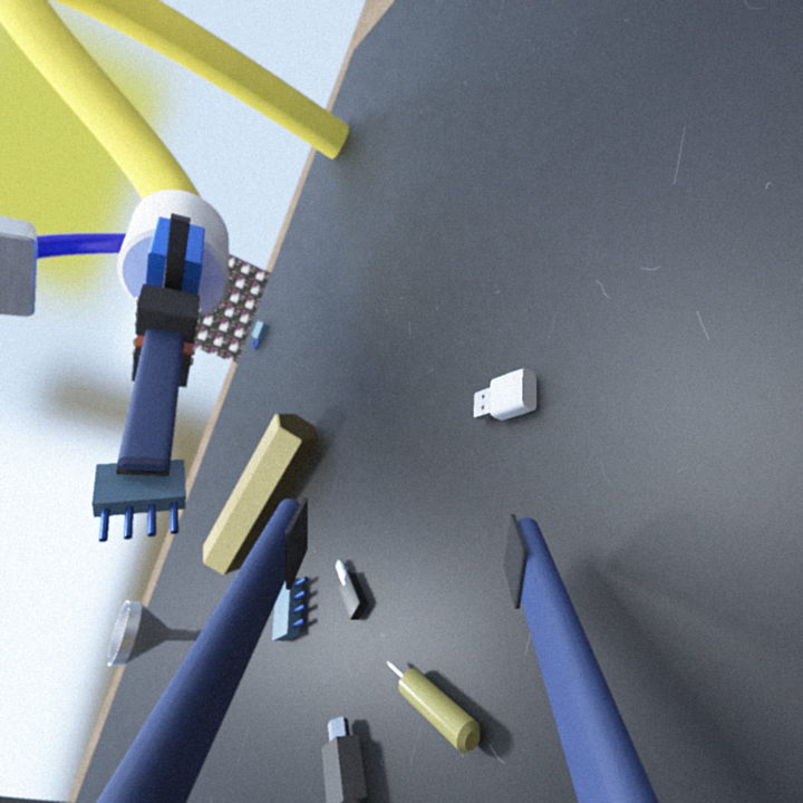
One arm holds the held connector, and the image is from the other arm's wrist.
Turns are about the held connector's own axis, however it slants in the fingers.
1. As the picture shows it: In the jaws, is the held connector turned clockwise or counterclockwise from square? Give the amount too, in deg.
4 degrees counterclockwise

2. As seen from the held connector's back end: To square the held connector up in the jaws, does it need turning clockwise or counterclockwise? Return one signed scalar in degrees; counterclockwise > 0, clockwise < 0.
4

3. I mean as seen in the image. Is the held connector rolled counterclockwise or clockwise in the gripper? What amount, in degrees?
4 degrees counterclockwise
